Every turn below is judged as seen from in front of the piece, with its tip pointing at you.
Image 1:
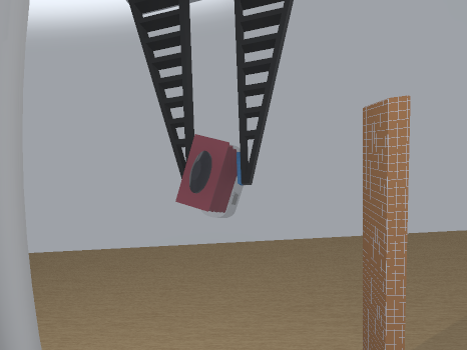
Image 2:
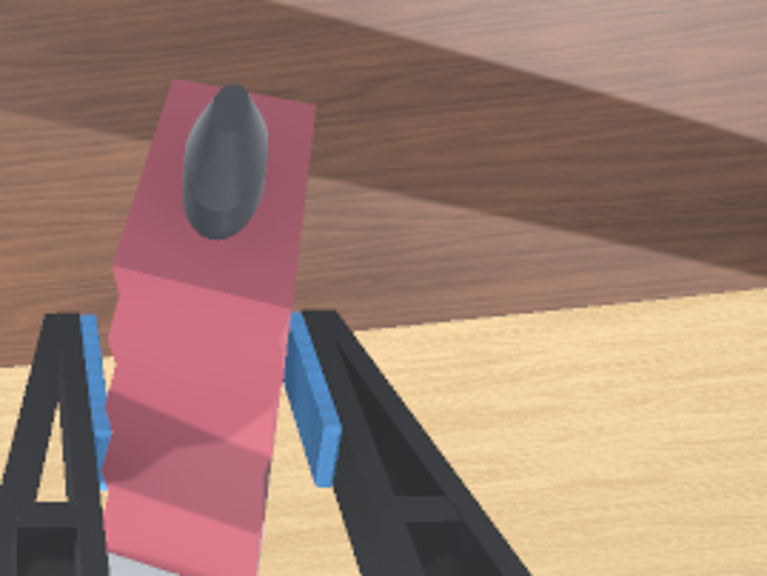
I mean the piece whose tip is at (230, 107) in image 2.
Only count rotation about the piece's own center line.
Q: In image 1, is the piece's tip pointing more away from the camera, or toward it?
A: Toward
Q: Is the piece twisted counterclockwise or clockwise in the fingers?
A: Clockwise
